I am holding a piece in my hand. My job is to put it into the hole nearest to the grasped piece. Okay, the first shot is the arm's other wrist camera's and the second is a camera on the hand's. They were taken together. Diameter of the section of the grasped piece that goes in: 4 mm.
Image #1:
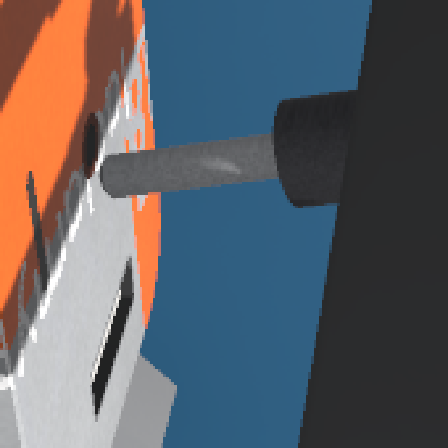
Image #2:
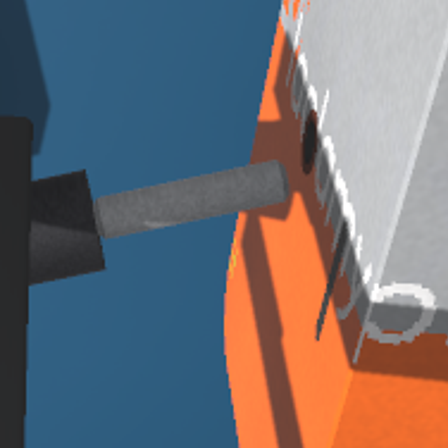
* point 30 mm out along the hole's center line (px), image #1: [408, 167]
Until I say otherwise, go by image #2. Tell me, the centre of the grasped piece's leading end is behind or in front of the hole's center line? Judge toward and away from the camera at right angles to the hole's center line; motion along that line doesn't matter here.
in front
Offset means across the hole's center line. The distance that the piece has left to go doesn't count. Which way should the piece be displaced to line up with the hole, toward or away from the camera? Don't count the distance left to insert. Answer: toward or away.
away
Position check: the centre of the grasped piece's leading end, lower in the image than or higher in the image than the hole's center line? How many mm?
3.6 mm lower
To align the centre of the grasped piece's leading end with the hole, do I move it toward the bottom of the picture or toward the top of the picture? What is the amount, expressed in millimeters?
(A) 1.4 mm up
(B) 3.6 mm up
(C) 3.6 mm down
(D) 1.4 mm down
B
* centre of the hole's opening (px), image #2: [309, 142]
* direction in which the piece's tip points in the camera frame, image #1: [-0.97, 0.11, 0.23]
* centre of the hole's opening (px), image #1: [90, 145]
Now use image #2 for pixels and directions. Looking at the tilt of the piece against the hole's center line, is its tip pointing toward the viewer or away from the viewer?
toward
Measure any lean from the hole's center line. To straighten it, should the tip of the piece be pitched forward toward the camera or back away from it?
The tip should be pitched back away from the camera.
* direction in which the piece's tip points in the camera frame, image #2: [0.97, -0.20, -0.12]
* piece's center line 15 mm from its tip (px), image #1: [261, 157]
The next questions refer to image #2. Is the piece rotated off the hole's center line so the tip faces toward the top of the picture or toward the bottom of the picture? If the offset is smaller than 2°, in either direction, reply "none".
up
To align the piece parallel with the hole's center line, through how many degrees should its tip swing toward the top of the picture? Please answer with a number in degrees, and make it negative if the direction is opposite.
-16
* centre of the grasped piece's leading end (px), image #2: [286, 179]
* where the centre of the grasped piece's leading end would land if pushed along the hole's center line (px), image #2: [317, 181]
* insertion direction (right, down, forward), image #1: [-1.00, -0.07, 0.00]
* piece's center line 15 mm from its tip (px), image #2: [126, 213]
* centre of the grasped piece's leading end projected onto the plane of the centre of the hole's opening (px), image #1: [75, 175]
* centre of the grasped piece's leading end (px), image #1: [106, 177]
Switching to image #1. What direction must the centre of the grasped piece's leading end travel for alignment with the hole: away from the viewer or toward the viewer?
away
